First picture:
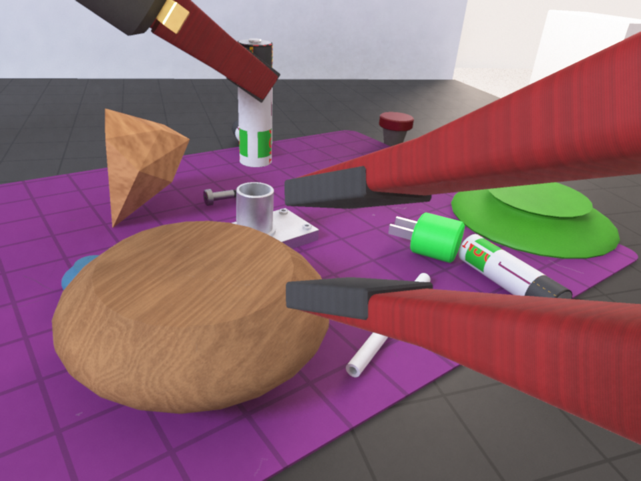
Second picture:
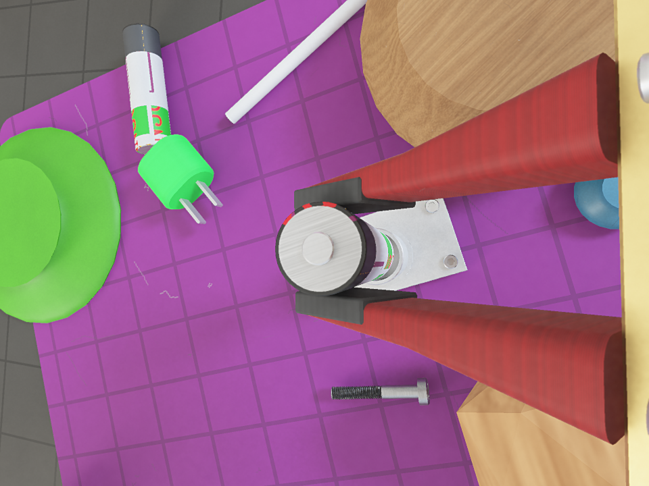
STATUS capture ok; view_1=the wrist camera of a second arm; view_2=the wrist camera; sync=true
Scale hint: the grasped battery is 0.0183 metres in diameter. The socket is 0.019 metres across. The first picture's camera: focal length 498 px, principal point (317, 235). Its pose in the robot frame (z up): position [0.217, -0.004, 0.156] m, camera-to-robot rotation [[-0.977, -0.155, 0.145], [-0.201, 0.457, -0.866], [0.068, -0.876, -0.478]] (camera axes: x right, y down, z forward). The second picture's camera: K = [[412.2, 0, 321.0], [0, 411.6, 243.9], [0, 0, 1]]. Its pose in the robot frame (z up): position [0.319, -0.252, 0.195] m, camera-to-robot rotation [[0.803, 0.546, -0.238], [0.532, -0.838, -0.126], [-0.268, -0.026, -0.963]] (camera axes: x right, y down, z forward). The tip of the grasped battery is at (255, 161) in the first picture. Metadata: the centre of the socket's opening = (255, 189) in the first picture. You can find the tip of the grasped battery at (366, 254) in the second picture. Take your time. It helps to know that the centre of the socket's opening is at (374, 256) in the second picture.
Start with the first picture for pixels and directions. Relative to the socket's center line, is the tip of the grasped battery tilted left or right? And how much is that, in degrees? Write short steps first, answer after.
Tip at (255, 161)
50 mm back along its center line: (255, 72)
If it were straight, that would be at (256, 71)
The difference has a component of 1.6 px left
At about 1.91 px/mm, that's 1.6 / 1.91 = 0.8 mm
Its back end leans asin(0.8 / 50) = 1° that way, so its tip points right
Final answer: Right, 1 deg
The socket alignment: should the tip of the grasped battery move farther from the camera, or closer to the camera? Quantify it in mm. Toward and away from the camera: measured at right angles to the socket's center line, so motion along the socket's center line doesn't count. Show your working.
Tip at (255, 161), socket at (255, 189)
Gap along the axis ≈ 17.7 mm
Pushed straight in, it lands at (255, 189)
Its miss has a component of 0.5 px closer to the camera
Scale that way ≈ 0.68 px/mm
Offset = 0.5 / 0.68 = 0.7 mm
Final answer: Farther, 0.7 mm
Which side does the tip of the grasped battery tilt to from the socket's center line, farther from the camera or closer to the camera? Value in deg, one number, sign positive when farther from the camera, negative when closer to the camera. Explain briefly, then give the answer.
If it were straight, the grasped battery would be seen about 69° from end-on
It's seen about 68° from end-on
Its back end leans 69 - 68 = 1° closer to the camera, so its tip points farther from the camera
Final answer: 1
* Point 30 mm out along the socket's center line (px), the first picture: (255, 140)
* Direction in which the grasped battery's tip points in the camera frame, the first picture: [-0.05, 0.87, 0.50]
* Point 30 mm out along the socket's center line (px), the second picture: (360, 256)
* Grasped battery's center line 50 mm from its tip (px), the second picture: (335, 250)
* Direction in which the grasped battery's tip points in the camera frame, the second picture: [0.25, 0.04, 0.97]
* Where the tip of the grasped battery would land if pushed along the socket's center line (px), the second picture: (374, 254)
